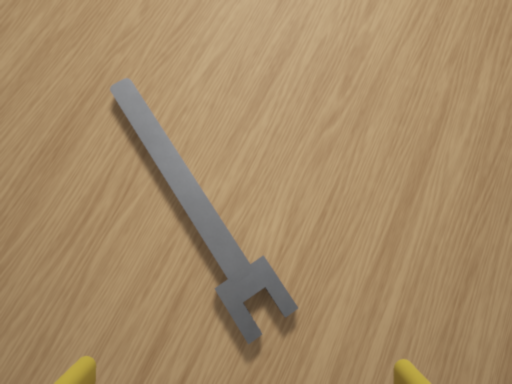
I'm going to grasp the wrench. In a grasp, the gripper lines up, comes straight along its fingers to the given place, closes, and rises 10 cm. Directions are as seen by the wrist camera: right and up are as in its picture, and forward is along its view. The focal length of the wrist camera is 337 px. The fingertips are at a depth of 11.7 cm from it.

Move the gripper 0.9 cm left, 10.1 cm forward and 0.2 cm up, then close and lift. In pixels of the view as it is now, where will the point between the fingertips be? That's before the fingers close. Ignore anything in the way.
(236, 286)

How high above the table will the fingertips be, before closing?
0.6 cm

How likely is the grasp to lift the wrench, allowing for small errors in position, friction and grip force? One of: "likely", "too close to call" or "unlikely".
too close to call

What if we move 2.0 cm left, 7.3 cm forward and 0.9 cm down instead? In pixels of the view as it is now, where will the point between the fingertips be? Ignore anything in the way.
(214, 318)
